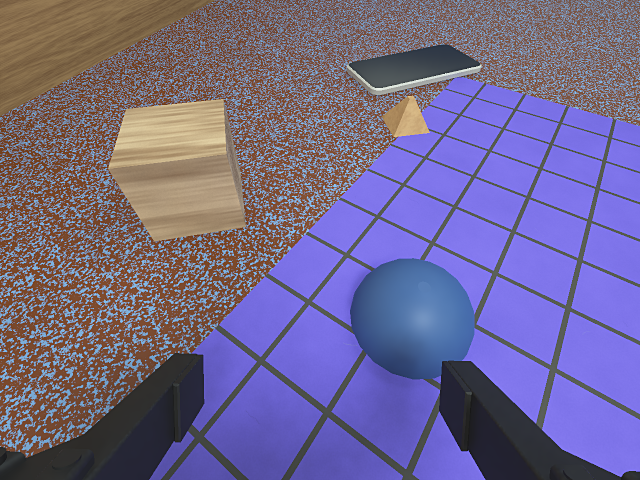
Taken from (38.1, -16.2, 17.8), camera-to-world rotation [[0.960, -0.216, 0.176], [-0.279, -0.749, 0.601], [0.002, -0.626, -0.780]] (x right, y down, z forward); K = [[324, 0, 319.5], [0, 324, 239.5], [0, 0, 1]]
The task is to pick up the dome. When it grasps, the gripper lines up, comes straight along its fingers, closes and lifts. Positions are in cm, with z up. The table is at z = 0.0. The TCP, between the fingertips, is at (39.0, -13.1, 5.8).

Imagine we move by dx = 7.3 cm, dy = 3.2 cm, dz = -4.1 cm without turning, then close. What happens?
It's held firmly, and lifts cleanly.

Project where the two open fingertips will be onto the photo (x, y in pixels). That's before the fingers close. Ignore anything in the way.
(356, 303) and (508, 306)

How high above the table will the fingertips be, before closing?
1.7 cm
